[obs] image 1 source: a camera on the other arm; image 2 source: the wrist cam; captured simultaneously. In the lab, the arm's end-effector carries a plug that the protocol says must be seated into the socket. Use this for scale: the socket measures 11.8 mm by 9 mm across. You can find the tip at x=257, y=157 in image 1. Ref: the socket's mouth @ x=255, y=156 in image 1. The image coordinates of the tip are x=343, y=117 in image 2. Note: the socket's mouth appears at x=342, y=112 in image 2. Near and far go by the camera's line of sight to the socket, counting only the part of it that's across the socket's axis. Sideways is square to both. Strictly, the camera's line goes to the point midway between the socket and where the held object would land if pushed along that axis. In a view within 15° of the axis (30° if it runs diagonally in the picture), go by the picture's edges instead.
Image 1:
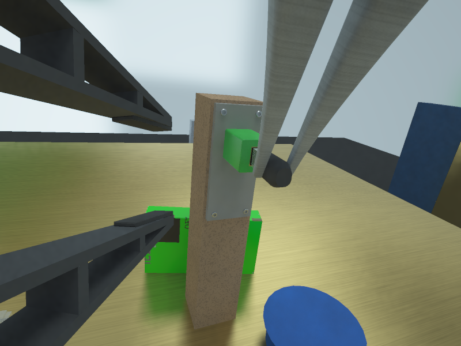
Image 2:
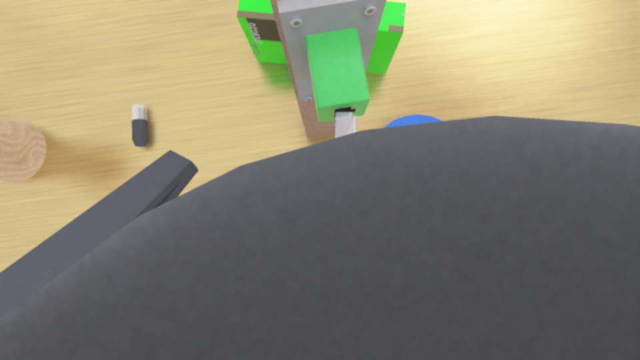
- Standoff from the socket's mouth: 2 mm
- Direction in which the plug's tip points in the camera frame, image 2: [-0.01, -0.99, 0.17]

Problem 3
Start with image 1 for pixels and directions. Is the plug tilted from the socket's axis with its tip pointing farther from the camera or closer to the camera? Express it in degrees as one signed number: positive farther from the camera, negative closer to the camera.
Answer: 9.6

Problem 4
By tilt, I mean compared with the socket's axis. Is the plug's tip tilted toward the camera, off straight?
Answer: No.
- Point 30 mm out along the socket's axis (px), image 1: x=280, y=173
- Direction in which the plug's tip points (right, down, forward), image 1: [-0.22, -0.29, 0.93]
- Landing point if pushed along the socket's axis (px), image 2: x=342, y=112
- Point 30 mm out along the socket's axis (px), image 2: x=354, y=182

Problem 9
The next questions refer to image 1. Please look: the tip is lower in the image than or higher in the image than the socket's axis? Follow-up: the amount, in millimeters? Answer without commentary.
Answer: 0 mm
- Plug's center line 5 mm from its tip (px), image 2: x=343, y=128

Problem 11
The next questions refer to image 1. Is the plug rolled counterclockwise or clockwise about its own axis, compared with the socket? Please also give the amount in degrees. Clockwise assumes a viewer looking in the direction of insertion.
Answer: 0.4° clockwise
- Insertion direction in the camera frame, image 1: [-0.36, -0.36, 0.86]
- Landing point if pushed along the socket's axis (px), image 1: x=255, y=156
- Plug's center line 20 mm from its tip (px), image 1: x=268, y=166

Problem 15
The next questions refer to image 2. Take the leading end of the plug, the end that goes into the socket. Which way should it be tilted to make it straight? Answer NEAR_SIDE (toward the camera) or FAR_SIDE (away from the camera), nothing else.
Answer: NEAR_SIDE

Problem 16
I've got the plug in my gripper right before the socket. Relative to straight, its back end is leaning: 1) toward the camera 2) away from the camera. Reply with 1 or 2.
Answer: 1
